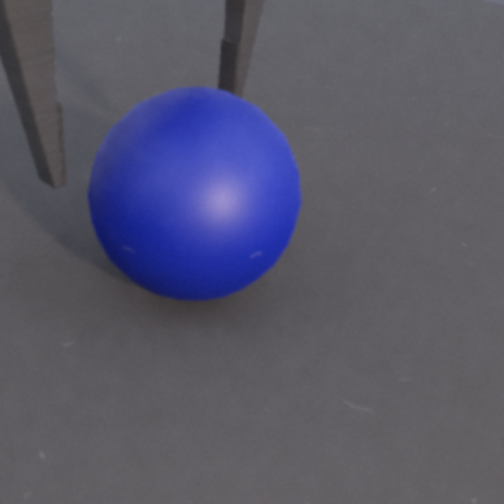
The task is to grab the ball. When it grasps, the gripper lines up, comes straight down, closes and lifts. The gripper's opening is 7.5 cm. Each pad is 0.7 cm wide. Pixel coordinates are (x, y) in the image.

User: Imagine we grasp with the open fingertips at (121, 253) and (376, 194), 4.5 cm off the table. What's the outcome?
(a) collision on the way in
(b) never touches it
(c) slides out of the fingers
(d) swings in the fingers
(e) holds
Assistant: b
